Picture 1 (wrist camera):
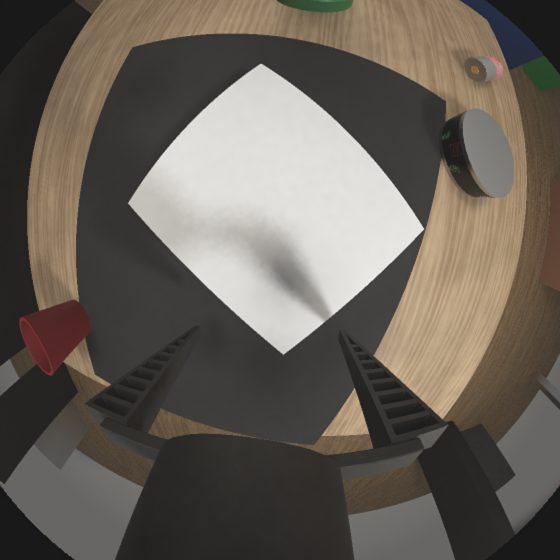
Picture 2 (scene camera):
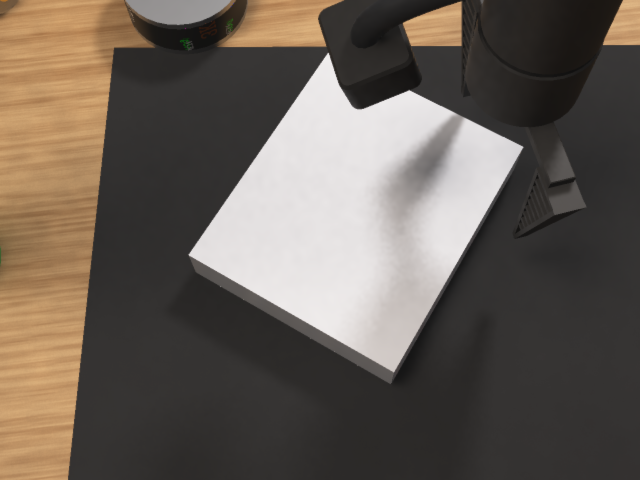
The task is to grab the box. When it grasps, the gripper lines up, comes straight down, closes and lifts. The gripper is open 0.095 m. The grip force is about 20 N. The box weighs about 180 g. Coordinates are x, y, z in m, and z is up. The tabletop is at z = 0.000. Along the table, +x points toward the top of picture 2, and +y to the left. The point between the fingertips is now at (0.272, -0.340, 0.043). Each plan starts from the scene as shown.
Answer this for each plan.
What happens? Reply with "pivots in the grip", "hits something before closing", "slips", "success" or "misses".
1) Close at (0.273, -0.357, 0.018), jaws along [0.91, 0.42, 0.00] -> slips
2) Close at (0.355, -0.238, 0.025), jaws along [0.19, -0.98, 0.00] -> slips
